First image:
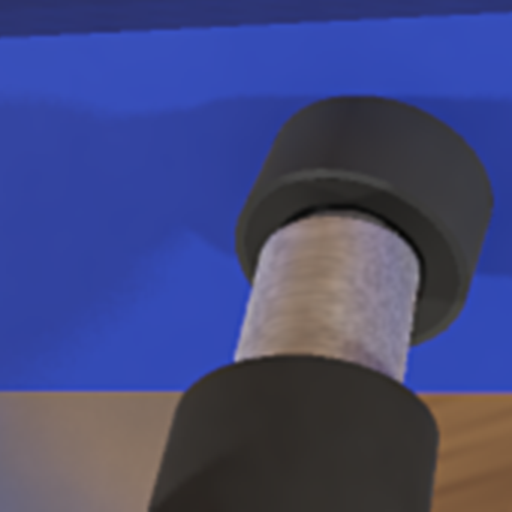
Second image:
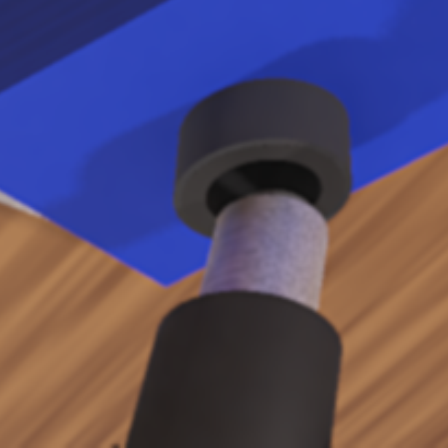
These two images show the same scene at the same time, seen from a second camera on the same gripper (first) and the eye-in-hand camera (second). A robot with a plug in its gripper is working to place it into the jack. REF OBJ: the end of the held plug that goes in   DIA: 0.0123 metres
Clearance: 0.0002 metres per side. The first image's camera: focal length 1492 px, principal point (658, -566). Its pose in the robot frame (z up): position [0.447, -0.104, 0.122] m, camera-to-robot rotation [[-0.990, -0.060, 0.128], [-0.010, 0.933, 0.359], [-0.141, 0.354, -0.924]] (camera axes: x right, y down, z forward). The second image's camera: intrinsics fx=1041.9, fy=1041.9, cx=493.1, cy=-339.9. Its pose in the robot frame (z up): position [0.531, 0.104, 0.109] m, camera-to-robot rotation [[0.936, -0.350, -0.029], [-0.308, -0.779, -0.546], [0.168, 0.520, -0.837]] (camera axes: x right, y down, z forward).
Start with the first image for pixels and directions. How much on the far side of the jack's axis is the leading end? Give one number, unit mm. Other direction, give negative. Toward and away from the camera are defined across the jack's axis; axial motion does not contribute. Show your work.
The first image: leading end at (344, 245), jack at (350, 262)
The second image: leading end at (275, 215), jack at (264, 193)
Let g be the gap along the axis, d the offset away from the first image's camera, and s the offset to the right in the first image
s ≈ -1.0 mm
In the first image it looks -1.0 mm out along the axis: 0.8 g + 0.6 d = -1.0
In the second image it looks 2.2 mm out along the axis: 0.85 g - 0.53 d + 0.06 s = 2.2
Solving: g = 0.9 mm, d = -2.8 mm
=> -2.8

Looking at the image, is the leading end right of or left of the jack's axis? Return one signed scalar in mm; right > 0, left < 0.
-1.0

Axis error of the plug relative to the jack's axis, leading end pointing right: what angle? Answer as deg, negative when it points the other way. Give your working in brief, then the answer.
Leading end at (344, 245)
10 mm back along its center line: (318, 374)
If it were straight, that would be at (298, 362)
The difference has a component of 23.4 px right
At about 13.69 px/mm, that's 23.4 / 13.69 = 1.7 mm
Its back end leans asin(1.7 / 10) = 10° that way, so its leading end points left
=> -10

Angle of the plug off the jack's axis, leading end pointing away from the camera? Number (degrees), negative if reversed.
-4
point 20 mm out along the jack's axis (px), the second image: (260, 392)
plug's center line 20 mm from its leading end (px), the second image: (236, 411)
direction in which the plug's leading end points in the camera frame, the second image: [0.00, -0.47, 0.88]
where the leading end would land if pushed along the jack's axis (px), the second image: (275, 207)
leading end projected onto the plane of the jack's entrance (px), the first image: (348, 234)

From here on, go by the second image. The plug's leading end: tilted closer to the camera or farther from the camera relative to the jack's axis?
farther

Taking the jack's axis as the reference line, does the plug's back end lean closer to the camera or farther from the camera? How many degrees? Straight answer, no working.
closer, 3°

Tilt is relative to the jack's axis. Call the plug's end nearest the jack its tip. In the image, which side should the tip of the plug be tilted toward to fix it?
Left

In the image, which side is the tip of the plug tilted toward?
Right
